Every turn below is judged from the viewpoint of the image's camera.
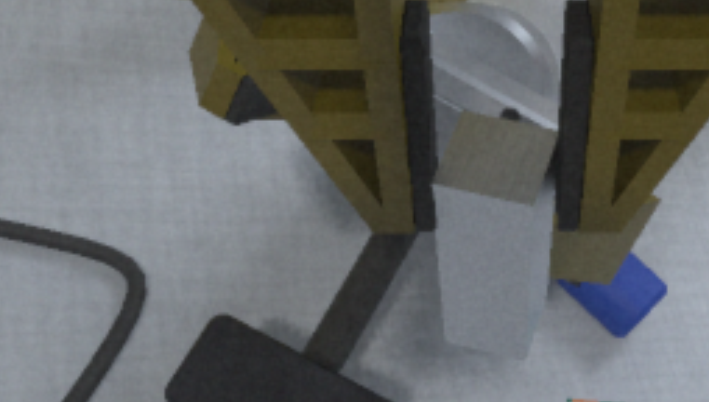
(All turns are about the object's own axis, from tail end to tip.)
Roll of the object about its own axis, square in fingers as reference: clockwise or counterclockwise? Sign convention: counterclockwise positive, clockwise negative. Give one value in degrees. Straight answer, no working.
-16
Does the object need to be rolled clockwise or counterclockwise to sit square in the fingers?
Counterclockwise
